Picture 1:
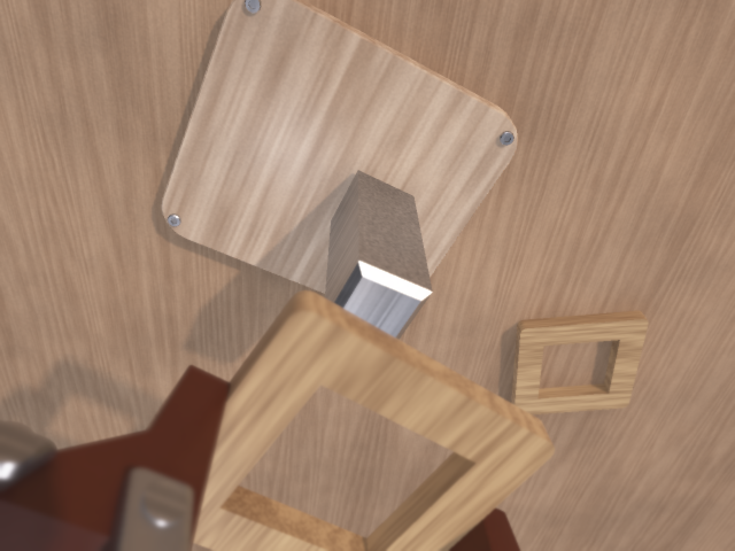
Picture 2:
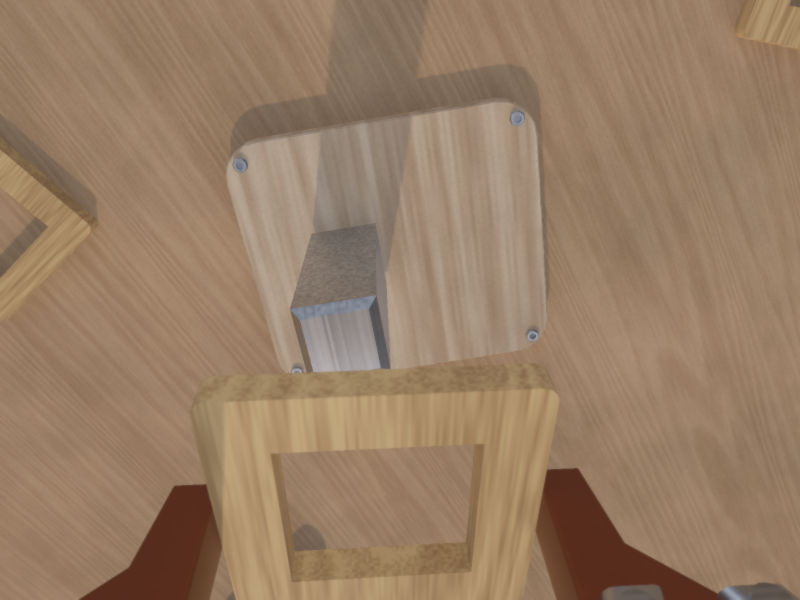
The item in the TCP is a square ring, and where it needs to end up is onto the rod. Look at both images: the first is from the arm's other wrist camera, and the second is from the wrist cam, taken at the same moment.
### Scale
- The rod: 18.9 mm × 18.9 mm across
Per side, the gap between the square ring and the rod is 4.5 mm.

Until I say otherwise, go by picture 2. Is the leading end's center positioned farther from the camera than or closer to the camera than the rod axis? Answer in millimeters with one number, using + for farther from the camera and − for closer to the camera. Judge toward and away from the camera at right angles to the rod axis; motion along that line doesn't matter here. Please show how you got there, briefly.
Picture 2: leading end at (379, 488), rod at (341, 344)
Picture 1: leading end at (346, 458), rod at (377, 312)
Let g be the gap along the axis, d the offset away from picture 2's camera, and s the offset to the right in picture 2
s ≈ 7.8 mm
In picture 2 it looks 21.0 mm out along the axis: 0.5 g + 0.87 d - 0.05 s = 21.0
In picture 1 it looks 23.1 mm out along the axis: 0.61 g - 0.58 d - 0.54 s = 23.1
Solving: g = 44.1 mm, d = -0.7 mm
=> -0.7
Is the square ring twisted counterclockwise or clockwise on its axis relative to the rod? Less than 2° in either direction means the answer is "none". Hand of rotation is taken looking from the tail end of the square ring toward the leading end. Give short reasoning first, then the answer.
Across its leading end, its midline runs from (224, 496) to (530, 480)
Matched to the rod, that would run from (229, 511) to (530, 465)
So it's rolled about 9° clockwise
=> Clockwise
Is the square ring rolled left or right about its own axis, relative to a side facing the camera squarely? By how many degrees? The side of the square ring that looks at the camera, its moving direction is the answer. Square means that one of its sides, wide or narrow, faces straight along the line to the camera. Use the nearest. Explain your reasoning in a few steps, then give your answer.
Across its leading end, its midline runs from (224, 496) to (530, 480)
Square to the camera, that would run from (224, 496) to (530, 480)
So it's rolled about 0°
=> 0°
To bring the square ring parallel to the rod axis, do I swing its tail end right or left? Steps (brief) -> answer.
Leading end at (379, 488)
10 mm back along its center line: (381, 546)
If it were straight, that would be at (380, 541)
The difference has a component of 2.0 px right
At about 7.34 px/mm, that's 2.0 / 7.34 = 0.3 mm
Its tail end leans asin(0.3 / 10) = 2° that way, so its leading end points left
=> Left
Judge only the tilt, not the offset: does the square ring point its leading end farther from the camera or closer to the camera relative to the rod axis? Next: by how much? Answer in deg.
6° closer
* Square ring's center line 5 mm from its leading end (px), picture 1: (347, 483)
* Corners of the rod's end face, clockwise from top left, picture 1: (362, 276), (421, 300), (390, 345), (334, 323)
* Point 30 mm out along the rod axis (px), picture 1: (382, 411)
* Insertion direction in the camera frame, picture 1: [-0.02, -0.56, 0.83]
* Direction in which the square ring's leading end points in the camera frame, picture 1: [-0.07, -0.47, 0.88]
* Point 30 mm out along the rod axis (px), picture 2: (332, 431)
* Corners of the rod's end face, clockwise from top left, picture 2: (299, 320), (368, 309), (380, 368), (315, 378)
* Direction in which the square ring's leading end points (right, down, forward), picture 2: [-0.06, -0.53, 0.85]
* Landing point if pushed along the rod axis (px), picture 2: (377, 343)
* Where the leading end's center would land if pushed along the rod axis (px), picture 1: (349, 296)
